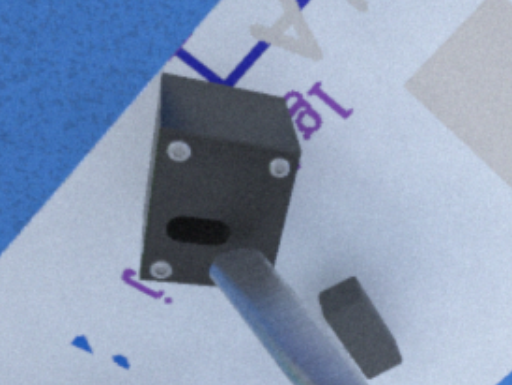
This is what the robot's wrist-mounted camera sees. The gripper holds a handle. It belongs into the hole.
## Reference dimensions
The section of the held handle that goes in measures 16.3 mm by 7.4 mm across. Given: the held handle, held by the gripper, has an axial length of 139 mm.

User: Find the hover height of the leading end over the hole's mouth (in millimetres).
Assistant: 7.3
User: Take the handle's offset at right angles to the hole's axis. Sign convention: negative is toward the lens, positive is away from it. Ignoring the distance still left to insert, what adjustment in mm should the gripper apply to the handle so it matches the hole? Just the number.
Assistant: -5.0
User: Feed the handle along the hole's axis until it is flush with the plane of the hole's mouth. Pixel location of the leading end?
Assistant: (228, 244)
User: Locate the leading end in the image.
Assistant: (230, 257)
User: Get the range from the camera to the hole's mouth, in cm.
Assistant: 22.7 cm
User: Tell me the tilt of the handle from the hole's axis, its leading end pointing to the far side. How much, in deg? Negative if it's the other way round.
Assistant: -5.4
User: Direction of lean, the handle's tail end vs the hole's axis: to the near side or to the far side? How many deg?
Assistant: 5.4° to the far side
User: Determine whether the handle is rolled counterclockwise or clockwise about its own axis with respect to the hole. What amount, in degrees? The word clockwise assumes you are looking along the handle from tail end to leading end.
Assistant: 13.6° counterclockwise
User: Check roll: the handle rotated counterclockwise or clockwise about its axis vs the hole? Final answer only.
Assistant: counterclockwise
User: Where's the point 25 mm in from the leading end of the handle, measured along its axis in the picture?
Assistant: (270, 307)
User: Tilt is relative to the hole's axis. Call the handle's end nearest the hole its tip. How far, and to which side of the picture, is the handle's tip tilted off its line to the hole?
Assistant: 21.4° to the left
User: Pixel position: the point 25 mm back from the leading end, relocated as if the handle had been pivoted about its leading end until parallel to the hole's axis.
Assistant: (235, 308)
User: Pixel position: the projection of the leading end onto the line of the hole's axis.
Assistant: (199, 244)
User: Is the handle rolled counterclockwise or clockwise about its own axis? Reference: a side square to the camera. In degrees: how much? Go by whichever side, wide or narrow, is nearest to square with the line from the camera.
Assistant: 25.9° clockwise
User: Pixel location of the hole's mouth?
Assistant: (198, 231)
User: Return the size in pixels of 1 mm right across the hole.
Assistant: 3.6
